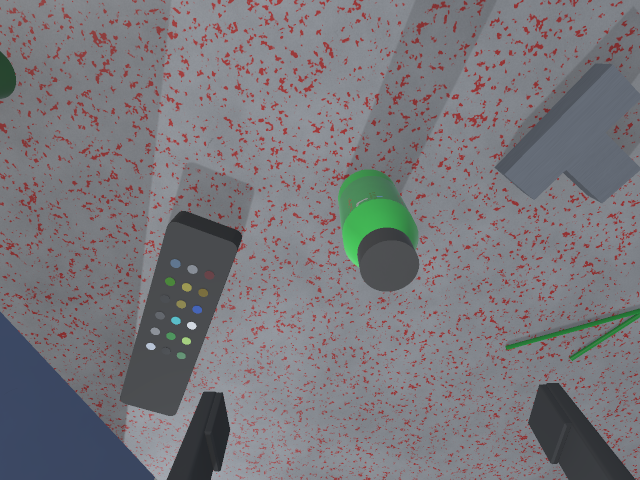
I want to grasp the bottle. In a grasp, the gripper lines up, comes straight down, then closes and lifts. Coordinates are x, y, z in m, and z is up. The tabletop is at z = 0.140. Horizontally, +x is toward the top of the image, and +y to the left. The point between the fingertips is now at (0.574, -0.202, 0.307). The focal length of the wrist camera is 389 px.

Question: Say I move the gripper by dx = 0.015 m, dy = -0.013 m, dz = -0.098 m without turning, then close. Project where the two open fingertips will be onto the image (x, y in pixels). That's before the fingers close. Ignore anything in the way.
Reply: (287, 234) and (471, 228)

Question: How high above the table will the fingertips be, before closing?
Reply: 0.069 m

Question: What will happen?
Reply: It's held firmly, and lifts cleanly.

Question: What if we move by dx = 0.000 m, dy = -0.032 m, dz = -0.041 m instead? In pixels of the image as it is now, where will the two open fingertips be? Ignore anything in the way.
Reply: (327, 327) and (563, 321)

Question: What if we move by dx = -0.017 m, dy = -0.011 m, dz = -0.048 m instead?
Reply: (279, 347) and (495, 341)
